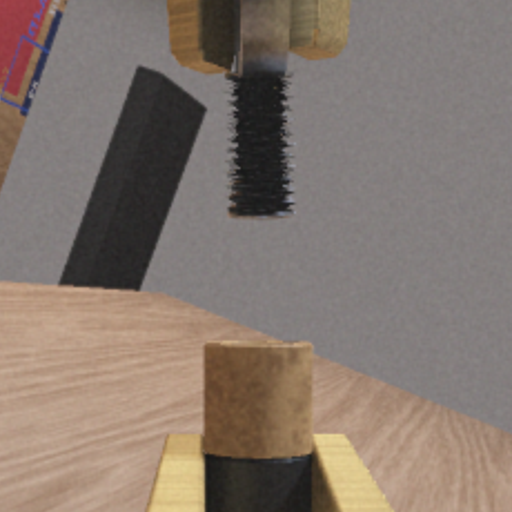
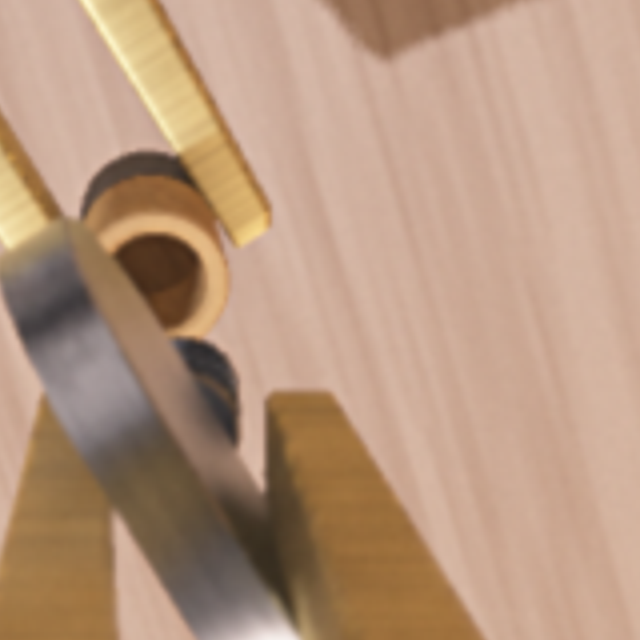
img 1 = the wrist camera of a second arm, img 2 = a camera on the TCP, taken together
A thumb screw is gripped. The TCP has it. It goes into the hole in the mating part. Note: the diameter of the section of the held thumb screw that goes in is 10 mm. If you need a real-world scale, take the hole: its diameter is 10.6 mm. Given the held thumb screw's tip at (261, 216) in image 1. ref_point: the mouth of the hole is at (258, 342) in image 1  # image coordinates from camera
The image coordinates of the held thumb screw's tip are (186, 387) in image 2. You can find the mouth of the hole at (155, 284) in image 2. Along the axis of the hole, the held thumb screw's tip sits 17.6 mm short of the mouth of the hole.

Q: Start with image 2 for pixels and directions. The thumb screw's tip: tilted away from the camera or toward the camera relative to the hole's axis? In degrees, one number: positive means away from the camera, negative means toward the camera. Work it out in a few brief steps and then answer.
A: If it were straight, the thumb screw would be seen about 20° from end-on
It's seen about 11° from end-on
Its tail end leans 20 - 11 = 9° toward the camera, so its tip points away from the camera
So: 9
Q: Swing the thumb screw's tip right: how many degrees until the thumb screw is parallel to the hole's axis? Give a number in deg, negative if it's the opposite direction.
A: -3
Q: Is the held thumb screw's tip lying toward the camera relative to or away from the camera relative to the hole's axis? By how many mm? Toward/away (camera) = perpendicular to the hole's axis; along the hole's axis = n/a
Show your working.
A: Image 2: tip at (186, 387), hole at (155, 284)
Image 1: tip at (261, 216), hole at (258, 342)
Let g be the gap along the axis, d the offset away from image 2's camera, and s the offset to the right in image 2
s ≈ 1.5 mm
In image 2 it looks 9.7 mm out along the axis: 0.3 g + 0.96 d - 0.01 s = 9.7
In image 1 it looks 17.8 mm out along the axis: 1.0 g + 0.03 d + 0.01 s = 17.8
Solving: g = 17.6 mm, d = 4.6 mm
So: away, 4.6 mm
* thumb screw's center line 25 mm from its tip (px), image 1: (258, 32)
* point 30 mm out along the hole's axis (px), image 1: (259, 122)
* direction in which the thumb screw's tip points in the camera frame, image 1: [0.03, 0.98, 0.20]
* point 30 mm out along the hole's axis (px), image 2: (169, 389)
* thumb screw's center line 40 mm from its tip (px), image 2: (176, 492)
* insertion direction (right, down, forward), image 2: [0.00, -0.25, 0.97]
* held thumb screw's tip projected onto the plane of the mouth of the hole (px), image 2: (176, 326)
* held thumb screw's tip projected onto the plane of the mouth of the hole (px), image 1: (260, 341)
